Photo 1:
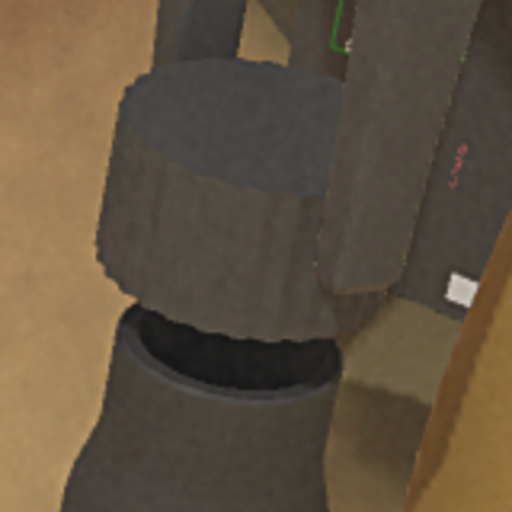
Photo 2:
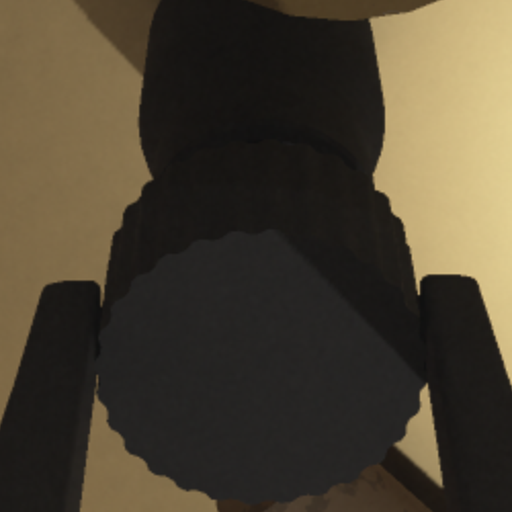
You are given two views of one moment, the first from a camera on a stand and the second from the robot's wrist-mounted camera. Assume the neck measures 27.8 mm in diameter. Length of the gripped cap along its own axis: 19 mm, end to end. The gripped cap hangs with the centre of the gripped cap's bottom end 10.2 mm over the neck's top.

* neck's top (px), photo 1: (230, 341)
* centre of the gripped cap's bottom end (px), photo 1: (240, 266)
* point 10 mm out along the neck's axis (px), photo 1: (245, 269)
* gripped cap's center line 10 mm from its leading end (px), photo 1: (255, 192)
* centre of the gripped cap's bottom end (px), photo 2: (260, 272)
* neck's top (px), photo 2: (263, 222)
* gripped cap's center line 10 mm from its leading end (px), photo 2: (261, 322)
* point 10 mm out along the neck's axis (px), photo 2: (264, 267)
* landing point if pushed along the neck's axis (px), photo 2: (259, 225)
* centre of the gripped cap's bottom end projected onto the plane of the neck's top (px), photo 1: (225, 339)
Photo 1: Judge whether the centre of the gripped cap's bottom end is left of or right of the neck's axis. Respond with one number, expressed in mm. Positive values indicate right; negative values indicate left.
-1
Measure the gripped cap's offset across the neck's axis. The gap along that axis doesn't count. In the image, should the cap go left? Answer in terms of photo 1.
No
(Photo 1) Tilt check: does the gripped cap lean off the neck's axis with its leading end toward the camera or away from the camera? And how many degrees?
0.1° away
